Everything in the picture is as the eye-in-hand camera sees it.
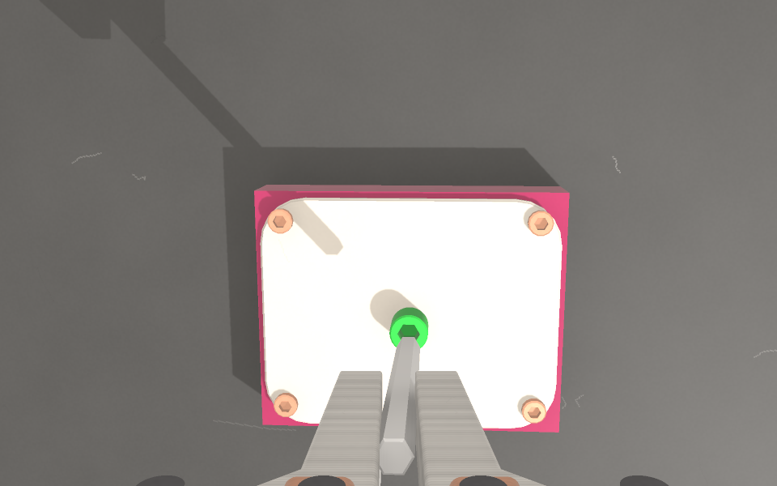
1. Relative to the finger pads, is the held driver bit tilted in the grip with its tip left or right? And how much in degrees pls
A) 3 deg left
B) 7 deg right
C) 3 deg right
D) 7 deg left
C
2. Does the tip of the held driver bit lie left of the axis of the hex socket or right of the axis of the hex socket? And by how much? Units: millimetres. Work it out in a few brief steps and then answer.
Tip at (408, 346), hex socket at (408, 334)
Gap along the axis ≈ 16.8 mm
Pushed straight in, it lands at (411, 323)
Its miss has a component of 1.3 px right
Scale that way ≈ 4.19 px/mm
Offset = 1.3 / 4.19 = 0.3 mm
Answer: 0.3 mm right
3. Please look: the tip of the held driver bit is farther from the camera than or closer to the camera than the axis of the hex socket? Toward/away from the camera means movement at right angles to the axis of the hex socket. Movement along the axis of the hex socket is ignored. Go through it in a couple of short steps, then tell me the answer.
Tip at (408, 346), hex socket at (408, 334)
Gap along the axis ≈ 16.8 mm
Pushed straight in, it lands at (411, 323)
Its miss has a component of 10.7 px closer to the camera
Scale that way ≈ 4.02 px/mm
Offset = 10.7 / 4.02 = 2.7 mm
Answer: Closer
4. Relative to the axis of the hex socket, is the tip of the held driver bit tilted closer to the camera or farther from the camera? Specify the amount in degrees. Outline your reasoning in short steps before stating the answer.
If it were straight, the held driver bit would be seen about 19° from end-on
It's seen about 11° from end-on
Its tail end leans 19 - 11 = 8° closer to the camera, so its tip points farther from the camera
Answer: 8 deg farther
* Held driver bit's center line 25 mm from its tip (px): (404, 372)
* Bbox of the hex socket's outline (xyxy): [397, 324, 419, 343]
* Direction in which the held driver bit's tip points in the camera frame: [0.05, -0.04, 1.00]
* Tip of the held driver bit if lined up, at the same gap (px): (405, 358)
